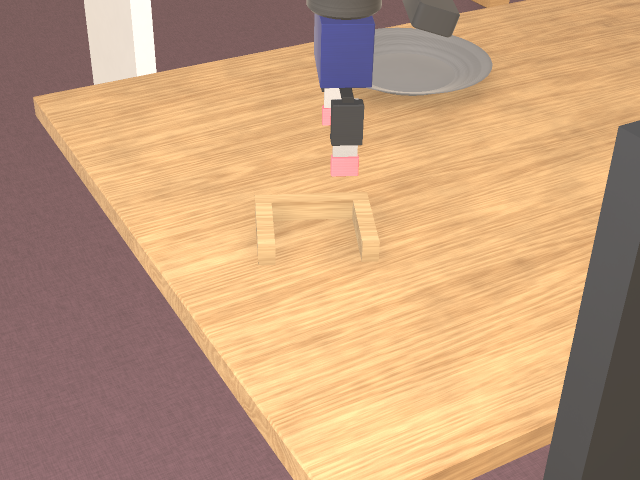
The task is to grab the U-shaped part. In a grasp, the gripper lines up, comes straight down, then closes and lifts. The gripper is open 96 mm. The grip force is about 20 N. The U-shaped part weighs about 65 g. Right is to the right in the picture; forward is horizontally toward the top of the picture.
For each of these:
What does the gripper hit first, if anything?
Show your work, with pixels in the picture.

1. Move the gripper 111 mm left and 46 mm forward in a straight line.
Path of the gripper's tip: (339, 147) to (230, 124)
Height above the table: 99 mm to 99 mm
Nothing is in the way.
Answer: Nothing
